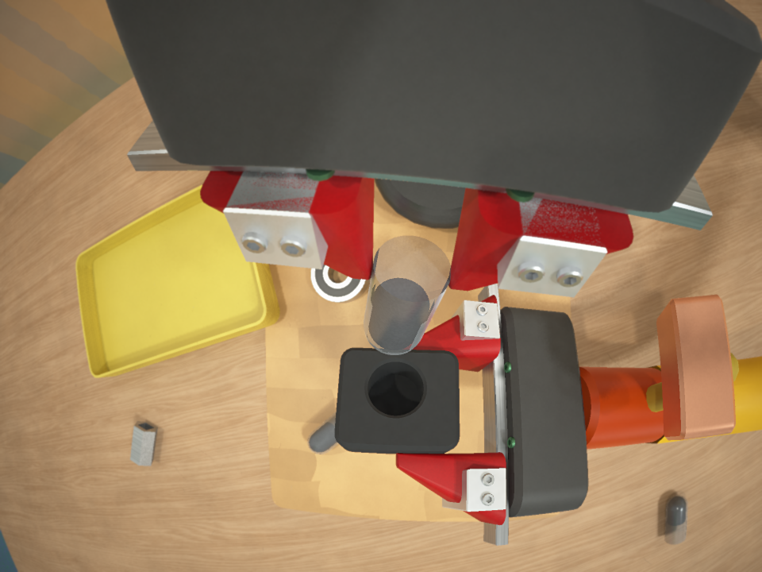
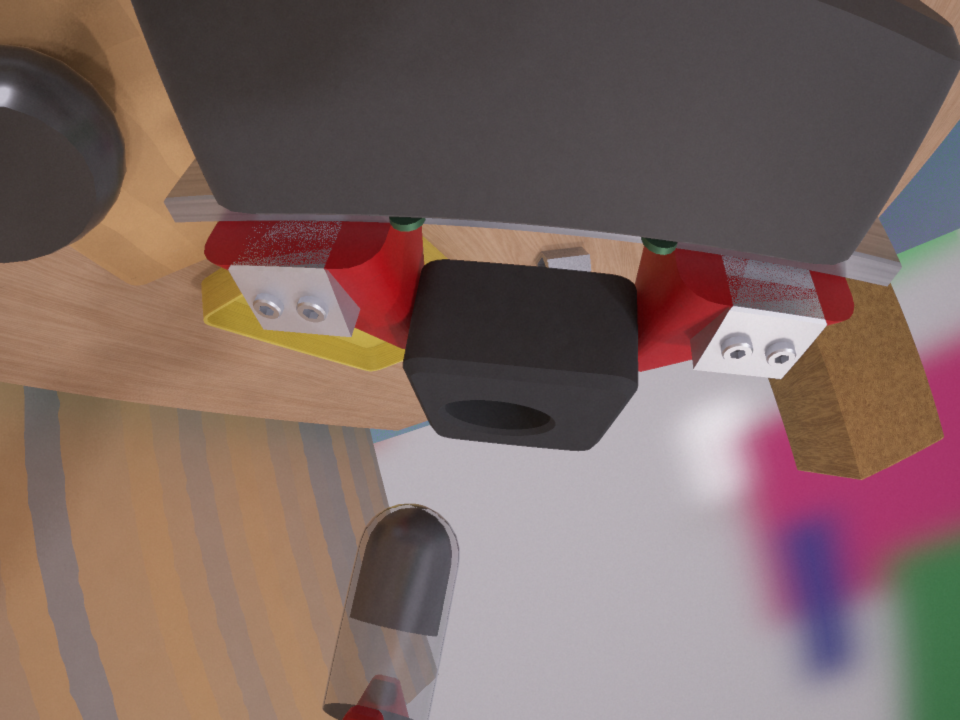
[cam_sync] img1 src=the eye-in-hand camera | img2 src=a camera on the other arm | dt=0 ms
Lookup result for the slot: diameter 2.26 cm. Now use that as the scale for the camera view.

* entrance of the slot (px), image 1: (395, 387)
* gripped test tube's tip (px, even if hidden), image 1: (390, 336)
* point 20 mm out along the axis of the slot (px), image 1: (397, 374)
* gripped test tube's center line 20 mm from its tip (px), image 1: (398, 311)
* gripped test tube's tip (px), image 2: (419, 506)
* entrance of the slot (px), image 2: (496, 419)
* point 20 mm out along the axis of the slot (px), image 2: (485, 513)
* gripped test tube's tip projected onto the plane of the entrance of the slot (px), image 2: (433, 416)
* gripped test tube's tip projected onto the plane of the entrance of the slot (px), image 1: (389, 353)
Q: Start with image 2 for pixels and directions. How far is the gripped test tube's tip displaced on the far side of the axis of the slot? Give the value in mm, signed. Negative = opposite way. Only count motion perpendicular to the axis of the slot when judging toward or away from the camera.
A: 4
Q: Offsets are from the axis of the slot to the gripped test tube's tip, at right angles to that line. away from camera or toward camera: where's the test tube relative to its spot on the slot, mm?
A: away from camera, 4 mm
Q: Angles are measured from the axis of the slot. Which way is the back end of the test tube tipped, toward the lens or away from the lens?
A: Toward the lens
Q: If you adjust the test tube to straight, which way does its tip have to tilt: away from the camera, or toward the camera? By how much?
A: Toward the camera, 7 degrees
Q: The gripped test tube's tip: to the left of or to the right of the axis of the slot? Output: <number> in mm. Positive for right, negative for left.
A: -14
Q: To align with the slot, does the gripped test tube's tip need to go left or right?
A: right
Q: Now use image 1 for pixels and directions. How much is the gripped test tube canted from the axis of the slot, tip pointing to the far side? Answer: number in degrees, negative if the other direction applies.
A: -3
